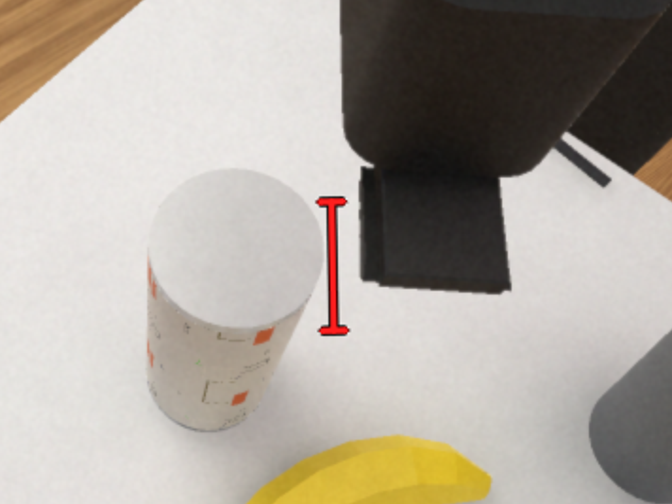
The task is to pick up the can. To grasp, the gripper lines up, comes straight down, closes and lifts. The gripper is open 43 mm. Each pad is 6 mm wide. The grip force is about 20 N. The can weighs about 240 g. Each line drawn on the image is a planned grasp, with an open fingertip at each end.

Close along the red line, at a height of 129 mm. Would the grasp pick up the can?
No
